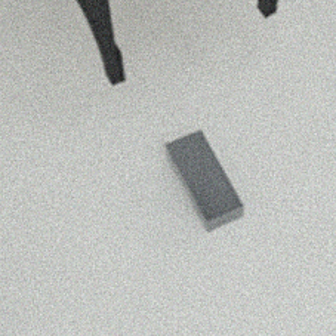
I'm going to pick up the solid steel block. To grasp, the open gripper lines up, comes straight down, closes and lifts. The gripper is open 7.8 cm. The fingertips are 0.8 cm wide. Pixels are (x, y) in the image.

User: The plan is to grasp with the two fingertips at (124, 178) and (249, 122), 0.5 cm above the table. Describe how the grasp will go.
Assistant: It's held firmly, and lifts cleanly.
